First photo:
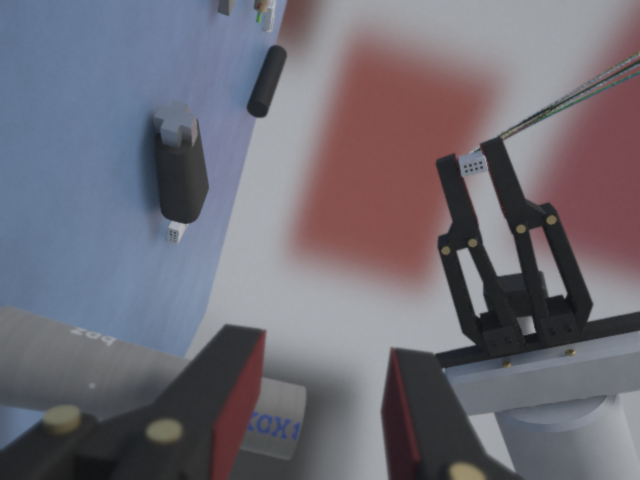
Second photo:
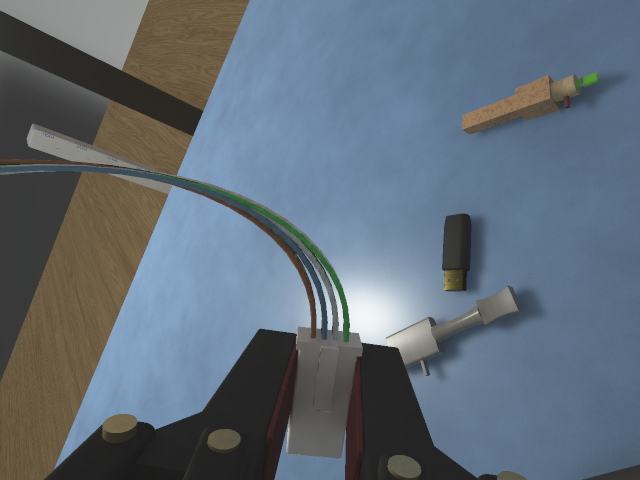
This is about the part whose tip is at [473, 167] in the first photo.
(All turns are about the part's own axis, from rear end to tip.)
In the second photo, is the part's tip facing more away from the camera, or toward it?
Away
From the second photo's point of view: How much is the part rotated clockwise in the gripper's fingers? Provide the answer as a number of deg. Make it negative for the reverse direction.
-6
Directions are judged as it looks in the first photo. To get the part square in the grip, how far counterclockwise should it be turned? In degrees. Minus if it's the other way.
6
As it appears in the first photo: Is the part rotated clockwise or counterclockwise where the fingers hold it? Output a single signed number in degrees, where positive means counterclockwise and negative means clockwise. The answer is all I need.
-6
